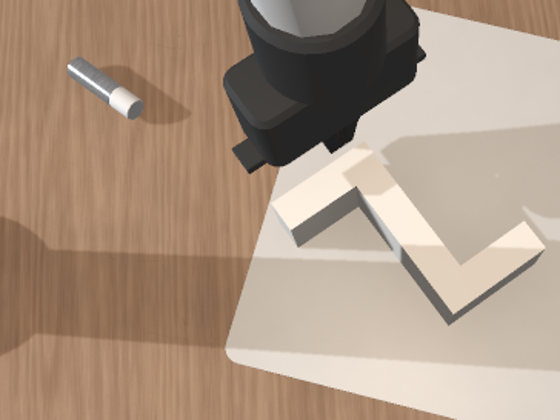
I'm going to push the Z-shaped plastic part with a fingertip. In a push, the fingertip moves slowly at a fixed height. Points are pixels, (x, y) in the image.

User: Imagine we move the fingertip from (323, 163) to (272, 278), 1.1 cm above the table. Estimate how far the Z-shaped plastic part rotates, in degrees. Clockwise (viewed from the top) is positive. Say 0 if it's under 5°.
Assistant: -24

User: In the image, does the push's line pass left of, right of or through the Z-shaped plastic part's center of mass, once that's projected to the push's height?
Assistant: Left of it
